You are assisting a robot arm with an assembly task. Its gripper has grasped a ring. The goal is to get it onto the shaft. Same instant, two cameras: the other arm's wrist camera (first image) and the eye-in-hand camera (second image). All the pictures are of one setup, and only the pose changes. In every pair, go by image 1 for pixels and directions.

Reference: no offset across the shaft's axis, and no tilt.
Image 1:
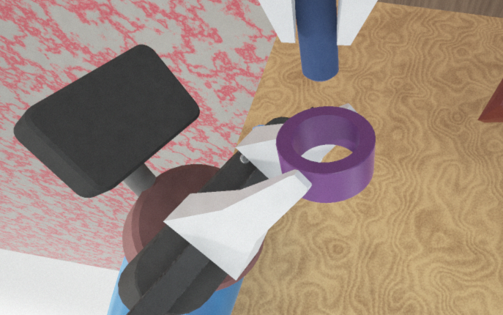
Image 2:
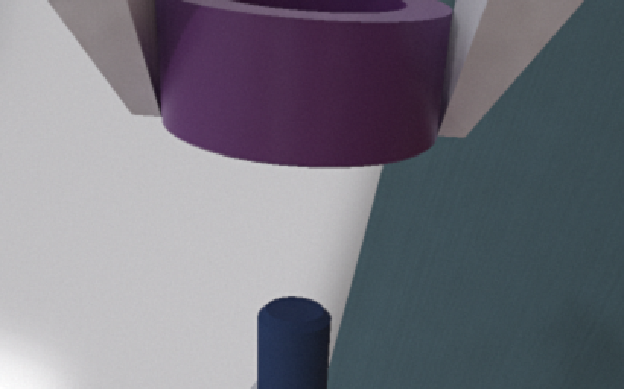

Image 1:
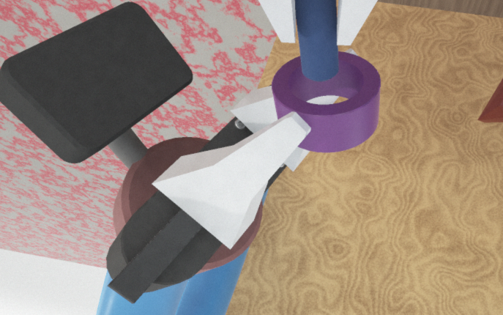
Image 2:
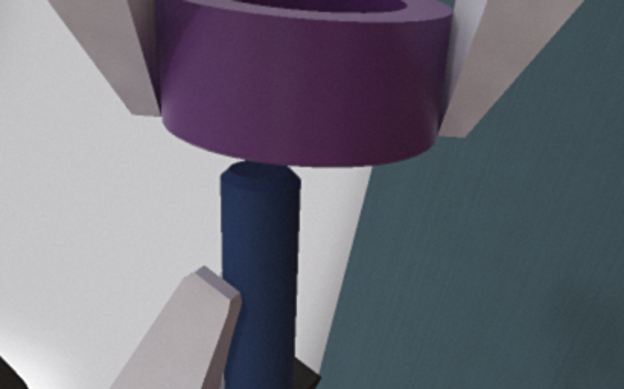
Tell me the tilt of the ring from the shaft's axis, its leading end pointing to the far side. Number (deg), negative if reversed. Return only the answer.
0
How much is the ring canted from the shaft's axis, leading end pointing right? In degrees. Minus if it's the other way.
0
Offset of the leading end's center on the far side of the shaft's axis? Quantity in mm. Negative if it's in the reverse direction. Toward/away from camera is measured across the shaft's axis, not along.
4.5
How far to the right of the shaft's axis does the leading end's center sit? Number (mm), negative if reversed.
1.3
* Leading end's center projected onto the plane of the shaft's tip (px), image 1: (324, 63)
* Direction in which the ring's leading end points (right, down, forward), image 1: [-0.02, -0.61, -0.79]

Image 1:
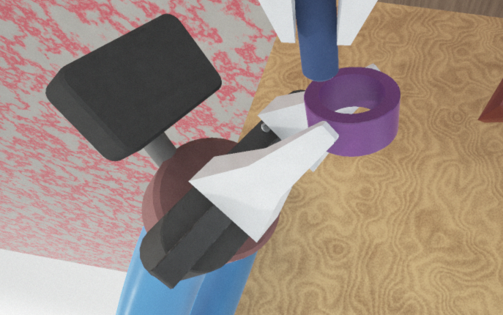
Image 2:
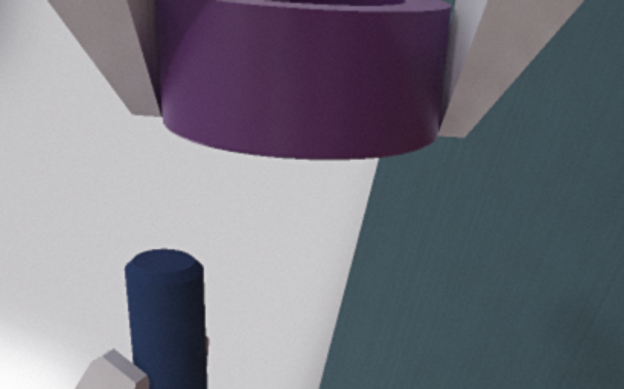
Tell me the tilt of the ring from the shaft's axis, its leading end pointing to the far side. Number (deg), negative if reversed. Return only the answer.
2
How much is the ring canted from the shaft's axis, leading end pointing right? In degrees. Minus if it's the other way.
-2
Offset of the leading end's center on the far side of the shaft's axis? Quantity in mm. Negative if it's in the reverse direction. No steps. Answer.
13.5
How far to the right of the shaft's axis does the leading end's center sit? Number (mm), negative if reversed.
8.6
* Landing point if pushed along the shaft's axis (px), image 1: (351, 43)
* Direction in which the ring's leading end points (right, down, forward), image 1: [-0.05, -0.64, -0.76]

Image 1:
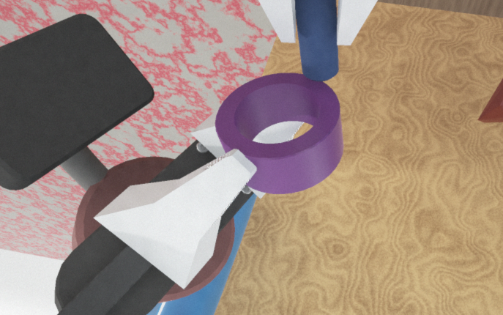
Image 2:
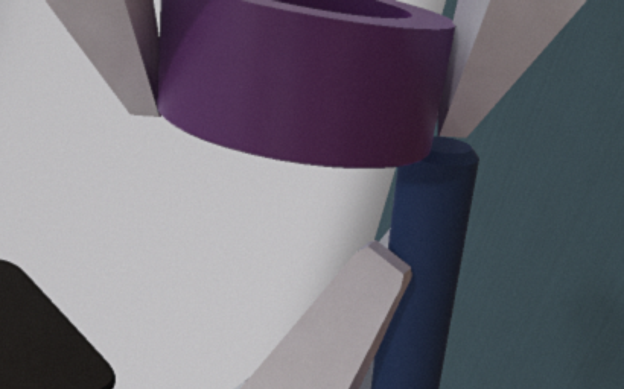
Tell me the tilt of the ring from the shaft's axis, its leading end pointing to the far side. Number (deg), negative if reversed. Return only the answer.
-3
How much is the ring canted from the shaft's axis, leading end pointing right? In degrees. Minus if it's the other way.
-3
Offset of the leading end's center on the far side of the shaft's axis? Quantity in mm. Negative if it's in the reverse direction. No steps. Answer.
-12.1
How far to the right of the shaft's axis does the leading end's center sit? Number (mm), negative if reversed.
-11.9
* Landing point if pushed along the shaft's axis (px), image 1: (276, 107)
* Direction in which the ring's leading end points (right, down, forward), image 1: [-0.07, -0.57, -0.82]

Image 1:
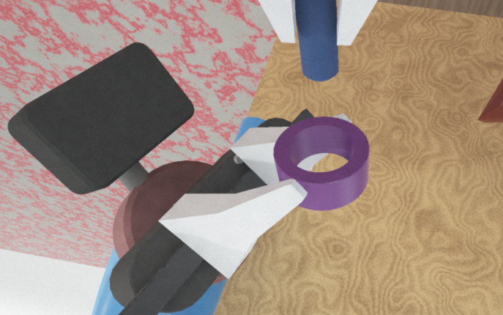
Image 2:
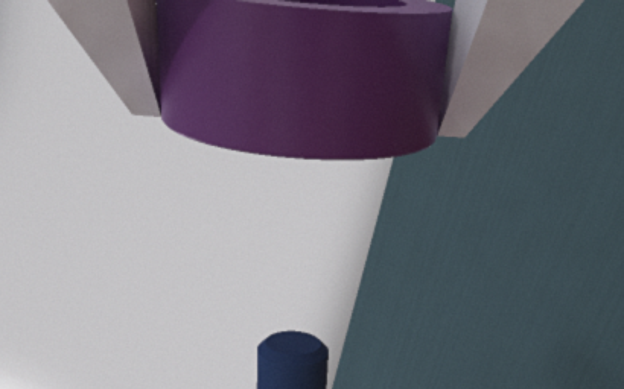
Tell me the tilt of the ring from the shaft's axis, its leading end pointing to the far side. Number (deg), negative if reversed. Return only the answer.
0
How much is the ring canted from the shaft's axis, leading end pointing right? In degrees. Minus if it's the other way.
0
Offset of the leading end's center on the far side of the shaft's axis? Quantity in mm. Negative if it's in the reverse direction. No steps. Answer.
1.1
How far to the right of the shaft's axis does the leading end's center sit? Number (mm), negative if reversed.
-1.6
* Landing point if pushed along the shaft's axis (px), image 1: (314, 71)
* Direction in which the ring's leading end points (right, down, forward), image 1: [-0.02, -0.61, -0.79]

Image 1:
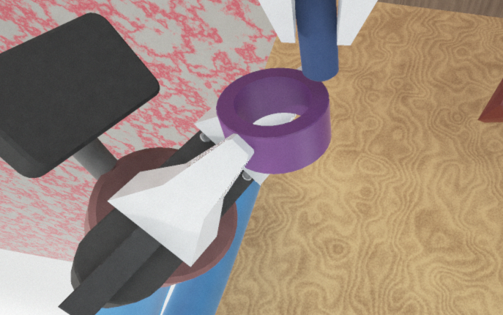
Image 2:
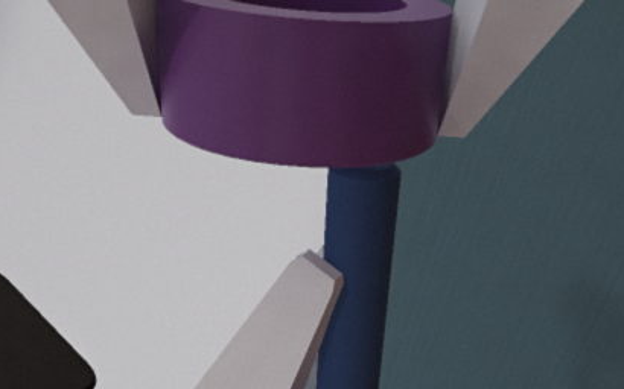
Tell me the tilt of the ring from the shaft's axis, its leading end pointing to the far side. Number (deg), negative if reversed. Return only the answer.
0
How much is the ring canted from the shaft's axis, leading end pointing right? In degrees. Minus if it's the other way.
0
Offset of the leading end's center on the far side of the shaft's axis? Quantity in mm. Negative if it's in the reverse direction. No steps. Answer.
-0.4
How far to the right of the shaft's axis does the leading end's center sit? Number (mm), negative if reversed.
-13.4
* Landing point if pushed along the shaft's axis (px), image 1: (268, 79)
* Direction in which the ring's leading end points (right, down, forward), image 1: [-0.02, -0.62, -0.79]
